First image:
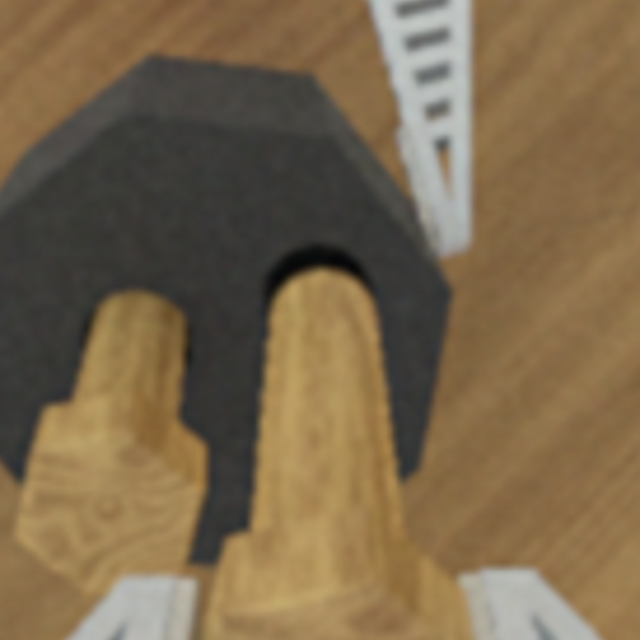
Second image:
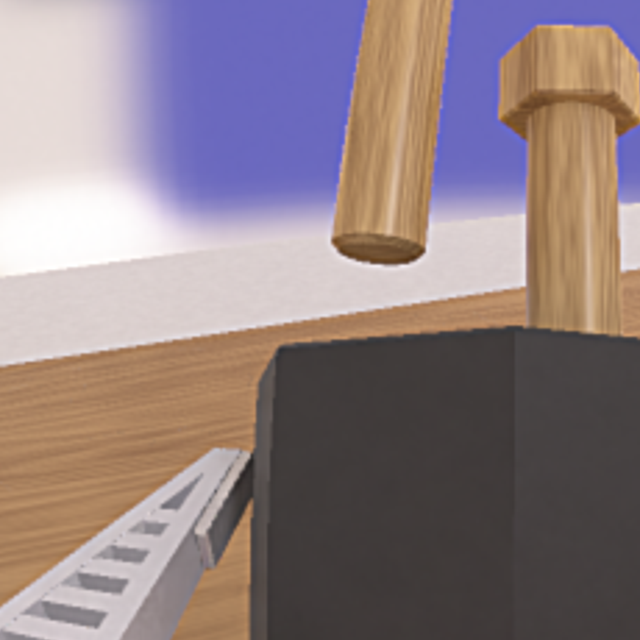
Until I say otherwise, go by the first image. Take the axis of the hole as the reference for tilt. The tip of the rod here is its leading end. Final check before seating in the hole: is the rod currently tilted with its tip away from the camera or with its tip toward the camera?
It is tilted with its tip 2° away from the camera.

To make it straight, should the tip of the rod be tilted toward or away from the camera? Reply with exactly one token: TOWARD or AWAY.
TOWARD

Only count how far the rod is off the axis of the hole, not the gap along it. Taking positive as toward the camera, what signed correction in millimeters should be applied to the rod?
-3.1 mm

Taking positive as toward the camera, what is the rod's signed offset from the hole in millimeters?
+3.1 mm

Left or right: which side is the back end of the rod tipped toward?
Left

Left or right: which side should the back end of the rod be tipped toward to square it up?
Right
